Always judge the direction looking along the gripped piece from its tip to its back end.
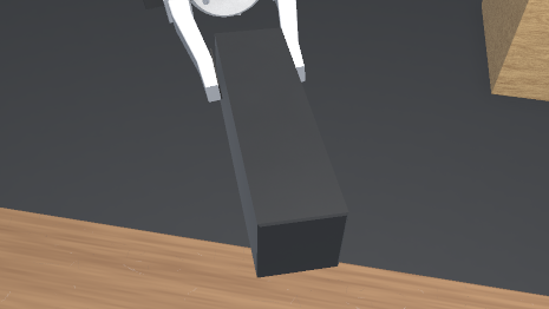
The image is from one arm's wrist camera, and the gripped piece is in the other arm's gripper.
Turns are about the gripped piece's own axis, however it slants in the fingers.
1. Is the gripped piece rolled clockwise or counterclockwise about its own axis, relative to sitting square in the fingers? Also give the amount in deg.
Clockwise, 8°

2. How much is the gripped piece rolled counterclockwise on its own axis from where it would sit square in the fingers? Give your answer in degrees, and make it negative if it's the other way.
-8
